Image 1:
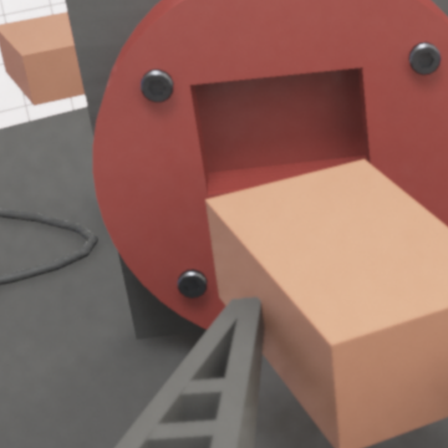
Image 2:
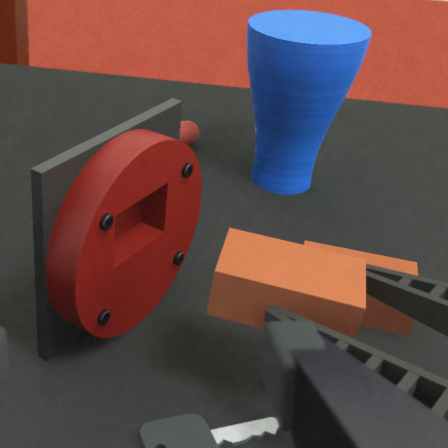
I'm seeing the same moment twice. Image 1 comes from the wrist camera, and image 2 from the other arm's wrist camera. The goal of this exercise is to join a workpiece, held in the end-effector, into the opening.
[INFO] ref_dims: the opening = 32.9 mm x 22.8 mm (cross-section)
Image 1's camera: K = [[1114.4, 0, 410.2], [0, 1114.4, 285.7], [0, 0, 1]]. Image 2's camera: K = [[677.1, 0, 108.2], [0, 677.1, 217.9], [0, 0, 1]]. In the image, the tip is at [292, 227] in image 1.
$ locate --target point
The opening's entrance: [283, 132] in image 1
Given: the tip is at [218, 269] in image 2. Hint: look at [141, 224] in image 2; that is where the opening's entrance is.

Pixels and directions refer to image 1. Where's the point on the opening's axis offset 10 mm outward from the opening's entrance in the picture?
[285, 151]
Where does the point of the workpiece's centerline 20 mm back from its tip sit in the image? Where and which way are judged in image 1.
[342, 279]
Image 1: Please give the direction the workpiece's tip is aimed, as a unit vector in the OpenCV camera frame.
[-0.48, -0.45, 0.76]
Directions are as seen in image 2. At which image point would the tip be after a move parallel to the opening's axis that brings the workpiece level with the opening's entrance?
[140, 234]
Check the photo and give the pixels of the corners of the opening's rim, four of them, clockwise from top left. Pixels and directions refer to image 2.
[115, 216], [168, 182], [164, 231], [113, 268]
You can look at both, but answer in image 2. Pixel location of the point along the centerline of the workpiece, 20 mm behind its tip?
[274, 283]
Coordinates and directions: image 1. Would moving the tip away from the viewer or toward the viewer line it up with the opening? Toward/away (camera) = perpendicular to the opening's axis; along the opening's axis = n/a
Toward
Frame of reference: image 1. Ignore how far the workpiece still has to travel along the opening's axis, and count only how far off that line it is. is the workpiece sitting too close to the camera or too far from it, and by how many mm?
too far from the camera, 4.3 mm
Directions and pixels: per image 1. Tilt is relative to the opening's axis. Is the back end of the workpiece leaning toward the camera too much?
No
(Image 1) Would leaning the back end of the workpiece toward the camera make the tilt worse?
No
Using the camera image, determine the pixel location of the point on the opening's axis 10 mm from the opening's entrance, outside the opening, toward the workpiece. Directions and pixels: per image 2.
[163, 234]
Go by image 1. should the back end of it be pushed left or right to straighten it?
left
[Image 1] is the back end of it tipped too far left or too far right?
right
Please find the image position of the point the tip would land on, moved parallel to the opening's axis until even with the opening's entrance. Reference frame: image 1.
[283, 152]
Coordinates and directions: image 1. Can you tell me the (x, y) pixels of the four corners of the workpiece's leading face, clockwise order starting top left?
[205, 199], [364, 159], [369, 253], [219, 296]
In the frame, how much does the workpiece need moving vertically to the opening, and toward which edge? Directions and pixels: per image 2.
3.6 mm, toward the top edge
